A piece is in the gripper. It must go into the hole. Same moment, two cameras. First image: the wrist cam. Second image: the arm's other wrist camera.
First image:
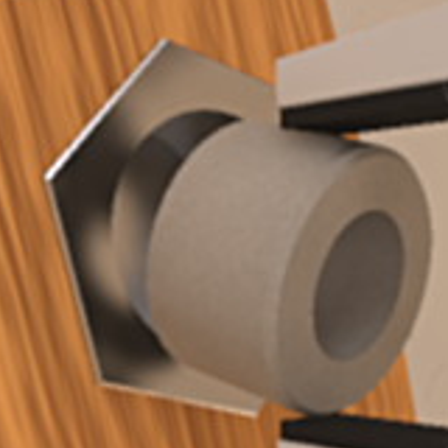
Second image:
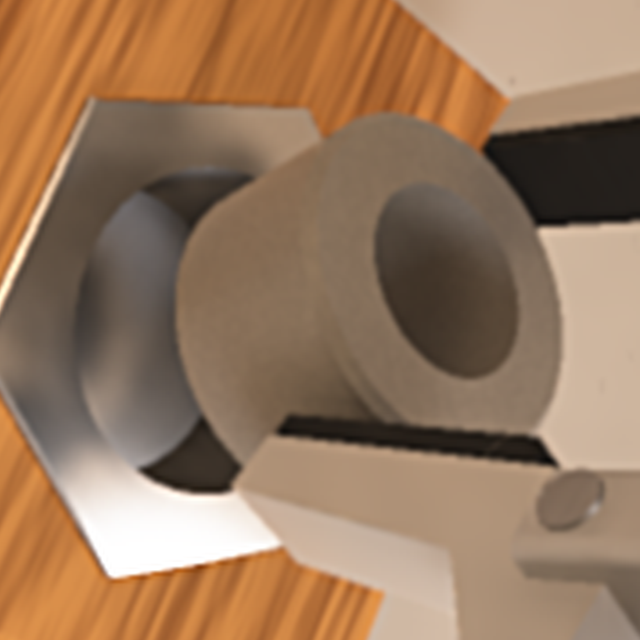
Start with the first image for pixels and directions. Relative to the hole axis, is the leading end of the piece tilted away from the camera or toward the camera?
Toward
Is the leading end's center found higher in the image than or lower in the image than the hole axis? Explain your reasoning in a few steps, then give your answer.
Leading end at (239,247), hole at (214,231)
Gap along the axis ≈ 9.8 mm
Pushed straight in, it lands at (191,249)
Its miss has a component of 16.7 px down in the image
Scale that way ≈ 7.56 px/mm
Offset = 16.7 / 7.56 = 2.2 mm
So: Lower
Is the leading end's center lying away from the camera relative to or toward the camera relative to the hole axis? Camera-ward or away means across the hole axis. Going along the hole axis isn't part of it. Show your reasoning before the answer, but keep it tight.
The first image: leading end at (239,247), hole at (214,231)
The second image: leading end at (312,342), hole at (216,331)
Let g be the gap along the axis, d the offset away from the first image's camera, and s the offset downward in the first image
s ≈ 2.2 mm
In the first image it looks 3.0 mm out along the axis: 0.62 g + 0.78 d - 0.01 s = 3.0
In the second image it looks 9.3 mm out along the axis: 0.58 g - 0.62 d + 0.53 s = 9.3
Solving: g = 9.8 mm, d = -3.9 mm
So: Toward
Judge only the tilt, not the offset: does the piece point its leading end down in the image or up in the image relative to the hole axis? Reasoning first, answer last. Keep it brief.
Leading end at (239,247)
10 mm back along its center line: (301,267)
If it were straight, that would be at (293,246)
The difference has a component of 22.1 px down in the image
At about 8.49 px/mm, that's 22.1 / 8.49 = 2.6 mm
Its rear end leans asin(2.6 / 10) = 15° that way, so its leading end points up in the image
So: Up
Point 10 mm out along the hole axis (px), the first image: (263,229)
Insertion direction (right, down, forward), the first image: [-0.51, 0.00, 0.86]
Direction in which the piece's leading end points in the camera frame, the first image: [-0.64, -0.25, 0.73]
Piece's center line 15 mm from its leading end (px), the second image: (420,292)
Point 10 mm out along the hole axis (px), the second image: (278,332)
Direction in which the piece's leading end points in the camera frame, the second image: [-0.53, 0.30, 0.79]
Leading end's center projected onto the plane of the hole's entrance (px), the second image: (251,340)
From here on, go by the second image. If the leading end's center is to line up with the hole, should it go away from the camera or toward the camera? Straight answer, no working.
Toward
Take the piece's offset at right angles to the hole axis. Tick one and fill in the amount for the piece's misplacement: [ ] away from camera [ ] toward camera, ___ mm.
Away from camera, 4.4 mm
